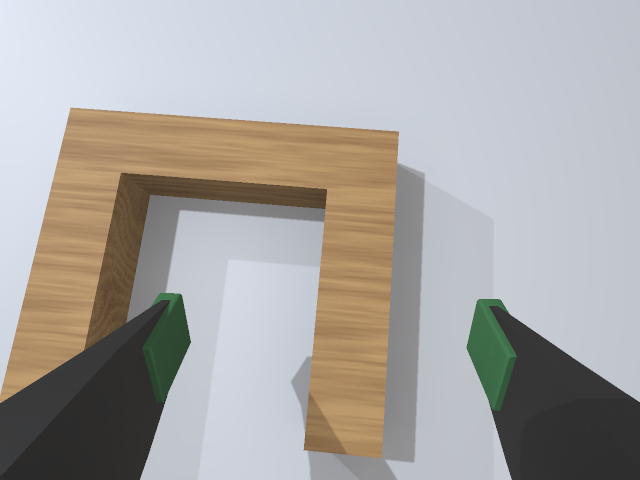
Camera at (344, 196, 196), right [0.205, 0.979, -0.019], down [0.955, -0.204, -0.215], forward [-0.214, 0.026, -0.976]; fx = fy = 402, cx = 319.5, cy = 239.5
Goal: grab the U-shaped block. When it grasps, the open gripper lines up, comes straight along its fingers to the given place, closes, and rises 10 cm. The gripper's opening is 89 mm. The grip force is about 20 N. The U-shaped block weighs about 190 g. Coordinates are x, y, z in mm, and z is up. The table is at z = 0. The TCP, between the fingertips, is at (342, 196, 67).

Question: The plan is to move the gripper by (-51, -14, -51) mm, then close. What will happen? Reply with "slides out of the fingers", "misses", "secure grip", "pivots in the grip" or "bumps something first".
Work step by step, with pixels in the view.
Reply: Open fingertips: (181, 219) and (372, 221)
Their height above the table: 16 mm
Way in: a finger hits the U-shaped block at (391, 268).
Answer: bumps something first
